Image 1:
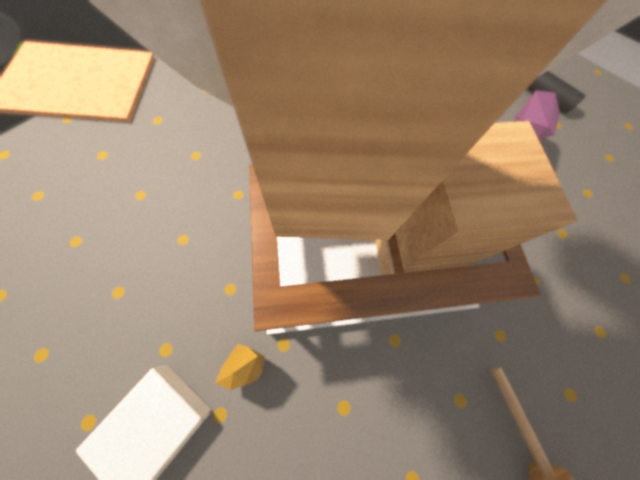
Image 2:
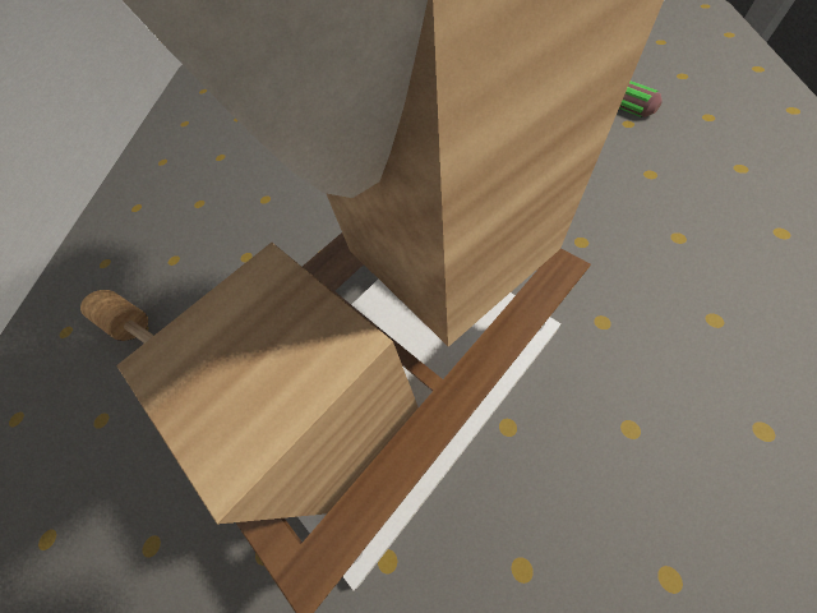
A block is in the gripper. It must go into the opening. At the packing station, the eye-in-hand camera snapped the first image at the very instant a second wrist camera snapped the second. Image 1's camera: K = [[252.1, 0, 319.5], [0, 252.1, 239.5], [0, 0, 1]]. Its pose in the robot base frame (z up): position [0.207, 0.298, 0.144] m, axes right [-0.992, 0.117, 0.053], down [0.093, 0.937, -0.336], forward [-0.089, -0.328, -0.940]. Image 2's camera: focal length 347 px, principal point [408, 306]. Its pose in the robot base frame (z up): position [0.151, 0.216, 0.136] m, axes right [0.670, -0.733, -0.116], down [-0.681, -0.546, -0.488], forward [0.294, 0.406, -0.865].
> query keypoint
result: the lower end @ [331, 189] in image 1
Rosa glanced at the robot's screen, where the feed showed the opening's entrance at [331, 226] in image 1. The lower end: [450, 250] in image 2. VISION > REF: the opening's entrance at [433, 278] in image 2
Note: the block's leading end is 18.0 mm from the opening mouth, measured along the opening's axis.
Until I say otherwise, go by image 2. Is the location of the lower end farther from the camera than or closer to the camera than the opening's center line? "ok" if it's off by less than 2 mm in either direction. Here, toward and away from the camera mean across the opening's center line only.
closer

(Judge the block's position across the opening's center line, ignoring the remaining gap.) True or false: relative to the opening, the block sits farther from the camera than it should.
False

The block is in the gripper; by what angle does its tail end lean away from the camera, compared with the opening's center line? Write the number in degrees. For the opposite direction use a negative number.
0

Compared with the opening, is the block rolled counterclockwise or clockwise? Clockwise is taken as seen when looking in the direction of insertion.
clockwise

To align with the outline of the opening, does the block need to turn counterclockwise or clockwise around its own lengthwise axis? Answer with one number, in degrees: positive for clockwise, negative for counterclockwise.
-7

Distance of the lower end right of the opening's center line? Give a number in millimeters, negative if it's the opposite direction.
+5.3

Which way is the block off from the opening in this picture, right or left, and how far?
Right, 5.3 mm

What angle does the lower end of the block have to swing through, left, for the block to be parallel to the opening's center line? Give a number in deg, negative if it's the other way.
0
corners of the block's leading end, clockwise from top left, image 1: [282, 144], [379, 148], [387, 240], [275, 237]
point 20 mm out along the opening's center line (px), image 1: [336, 203]
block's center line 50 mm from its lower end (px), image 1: [360, 35]
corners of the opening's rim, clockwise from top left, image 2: [331, 288], [426, 203], [539, 267], [442, 379]
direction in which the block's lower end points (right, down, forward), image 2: [0.12, 0.49, 0.87]
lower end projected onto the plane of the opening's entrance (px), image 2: [451, 288]
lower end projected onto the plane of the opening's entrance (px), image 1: [327, 211]
